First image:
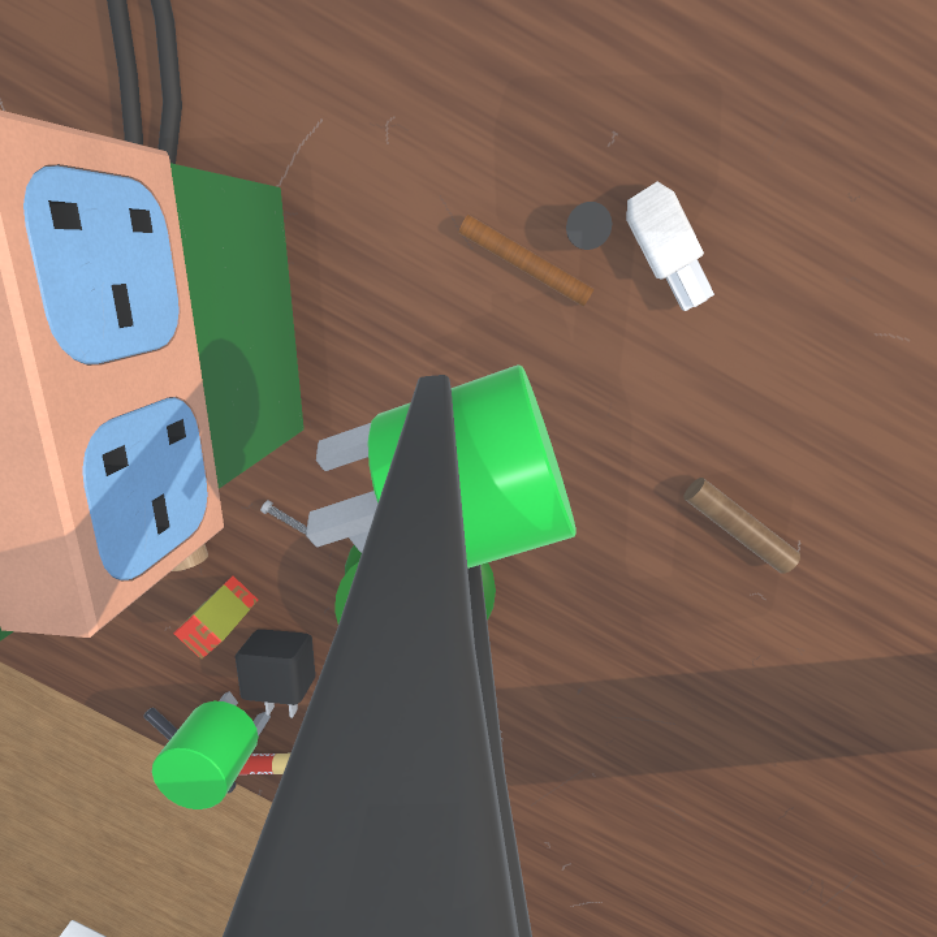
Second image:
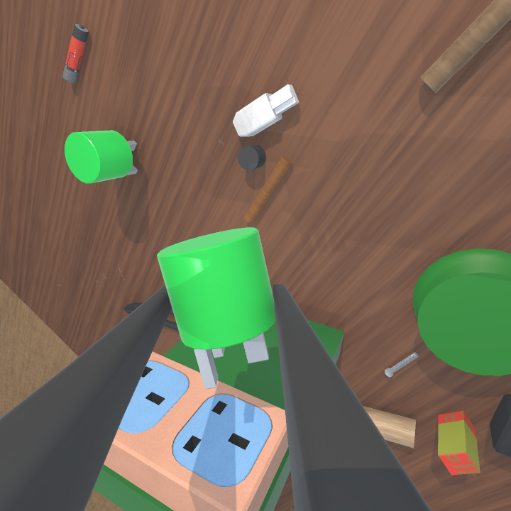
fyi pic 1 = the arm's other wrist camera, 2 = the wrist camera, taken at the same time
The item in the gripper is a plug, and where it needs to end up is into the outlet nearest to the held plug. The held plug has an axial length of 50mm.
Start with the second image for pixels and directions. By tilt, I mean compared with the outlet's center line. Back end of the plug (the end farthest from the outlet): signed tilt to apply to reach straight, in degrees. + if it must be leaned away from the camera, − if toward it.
-13°
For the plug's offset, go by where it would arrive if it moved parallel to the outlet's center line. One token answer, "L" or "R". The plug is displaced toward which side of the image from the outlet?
R
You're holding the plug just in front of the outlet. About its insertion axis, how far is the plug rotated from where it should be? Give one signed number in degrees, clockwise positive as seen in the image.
-27°
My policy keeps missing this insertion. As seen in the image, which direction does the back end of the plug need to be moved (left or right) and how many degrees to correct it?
Right, 15 degrees
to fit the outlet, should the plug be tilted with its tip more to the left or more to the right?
left
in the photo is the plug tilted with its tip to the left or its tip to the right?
right
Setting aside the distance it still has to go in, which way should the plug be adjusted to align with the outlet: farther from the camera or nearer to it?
Farther
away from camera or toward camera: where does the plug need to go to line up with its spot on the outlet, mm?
away from camera, 2.8 mm
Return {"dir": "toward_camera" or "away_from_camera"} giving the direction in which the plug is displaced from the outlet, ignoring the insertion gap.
{"dir": "toward_camera"}
